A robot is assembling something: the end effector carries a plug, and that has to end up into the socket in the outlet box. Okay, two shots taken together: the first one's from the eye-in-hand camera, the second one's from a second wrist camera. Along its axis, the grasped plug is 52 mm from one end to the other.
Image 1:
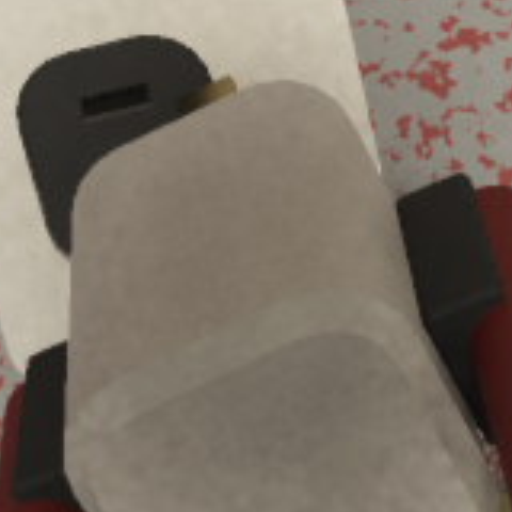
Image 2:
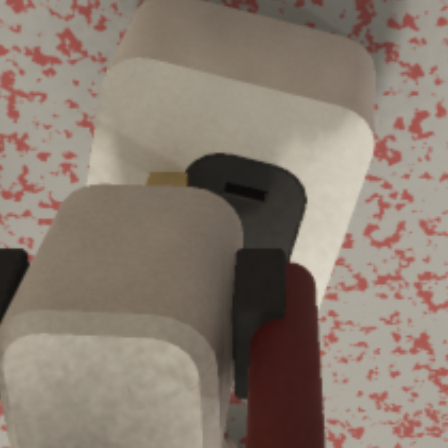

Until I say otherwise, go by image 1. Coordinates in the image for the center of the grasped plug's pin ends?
(232, 137)
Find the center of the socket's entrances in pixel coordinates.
(129, 156)
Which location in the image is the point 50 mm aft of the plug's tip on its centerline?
(286, 484)
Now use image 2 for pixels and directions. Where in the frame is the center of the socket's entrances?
(236, 222)
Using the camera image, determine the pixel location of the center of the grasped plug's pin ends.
(172, 207)
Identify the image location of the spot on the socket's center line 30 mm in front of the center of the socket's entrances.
(213, 340)
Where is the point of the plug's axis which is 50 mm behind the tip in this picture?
(109, 405)
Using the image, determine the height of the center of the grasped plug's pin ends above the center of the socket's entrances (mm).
1 mm
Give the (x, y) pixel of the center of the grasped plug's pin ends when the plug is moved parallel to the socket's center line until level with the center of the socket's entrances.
(172, 205)
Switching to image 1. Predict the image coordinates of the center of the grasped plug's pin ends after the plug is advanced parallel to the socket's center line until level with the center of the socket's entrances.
(231, 134)
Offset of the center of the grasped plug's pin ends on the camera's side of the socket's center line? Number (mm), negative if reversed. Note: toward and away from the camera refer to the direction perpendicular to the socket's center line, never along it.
+2
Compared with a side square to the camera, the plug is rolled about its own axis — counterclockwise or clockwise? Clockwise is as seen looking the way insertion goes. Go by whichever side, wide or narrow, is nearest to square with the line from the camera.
Counterclockwise
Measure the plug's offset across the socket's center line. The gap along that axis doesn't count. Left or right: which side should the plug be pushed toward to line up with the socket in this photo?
left
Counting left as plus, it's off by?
-11 mm
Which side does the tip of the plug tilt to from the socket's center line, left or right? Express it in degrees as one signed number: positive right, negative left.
-1.0
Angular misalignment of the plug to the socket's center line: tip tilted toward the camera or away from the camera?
Toward
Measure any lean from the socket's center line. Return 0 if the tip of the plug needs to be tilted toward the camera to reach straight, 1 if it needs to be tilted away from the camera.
1
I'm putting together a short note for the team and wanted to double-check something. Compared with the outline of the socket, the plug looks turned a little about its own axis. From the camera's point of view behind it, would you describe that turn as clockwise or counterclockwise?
Counterclockwise
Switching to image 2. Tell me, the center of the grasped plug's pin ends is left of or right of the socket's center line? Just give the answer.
Left
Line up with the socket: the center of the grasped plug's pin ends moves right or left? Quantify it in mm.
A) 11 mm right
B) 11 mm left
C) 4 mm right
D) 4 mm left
A
